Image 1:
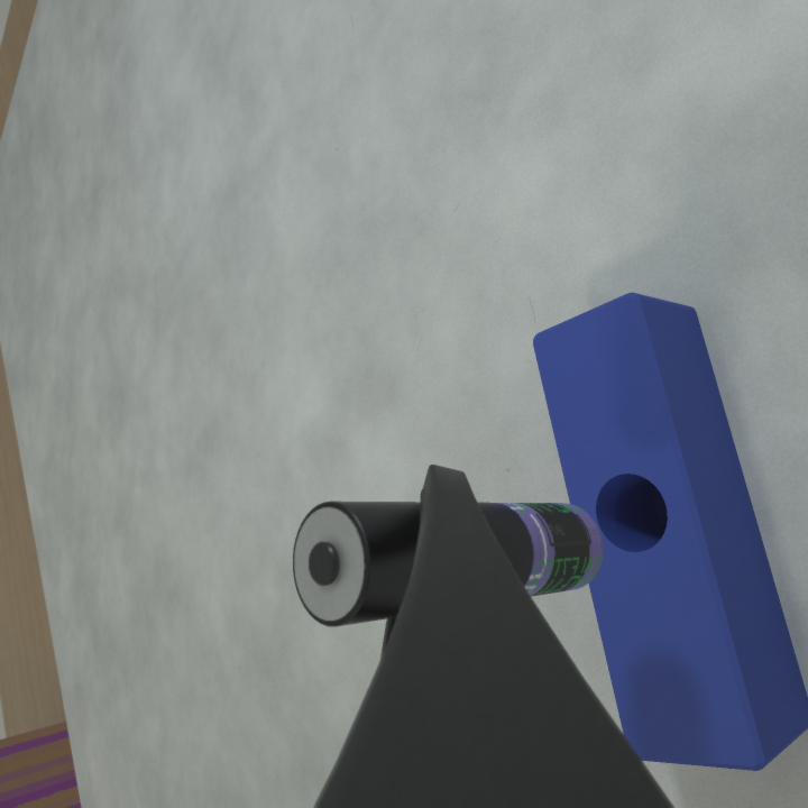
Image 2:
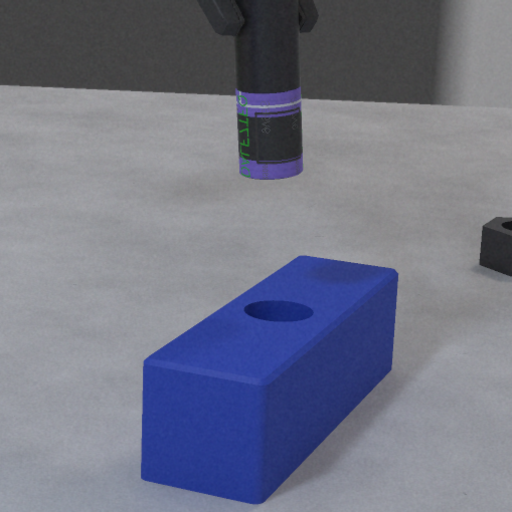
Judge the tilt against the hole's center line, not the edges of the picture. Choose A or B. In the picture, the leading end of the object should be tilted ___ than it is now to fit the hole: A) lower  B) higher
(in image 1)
B
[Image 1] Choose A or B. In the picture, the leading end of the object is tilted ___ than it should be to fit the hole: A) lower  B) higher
A
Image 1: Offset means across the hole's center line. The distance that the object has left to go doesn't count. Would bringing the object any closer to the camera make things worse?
Yes
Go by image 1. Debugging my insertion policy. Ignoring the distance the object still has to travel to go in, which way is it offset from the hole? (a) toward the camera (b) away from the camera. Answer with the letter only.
a
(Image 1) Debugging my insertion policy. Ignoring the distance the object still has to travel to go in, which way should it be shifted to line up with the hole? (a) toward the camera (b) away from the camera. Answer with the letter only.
b
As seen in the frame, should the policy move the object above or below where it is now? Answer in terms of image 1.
Above
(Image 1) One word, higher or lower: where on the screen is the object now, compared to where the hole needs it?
lower
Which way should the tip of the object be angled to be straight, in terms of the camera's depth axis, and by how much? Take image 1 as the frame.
Toward the camera, 3°
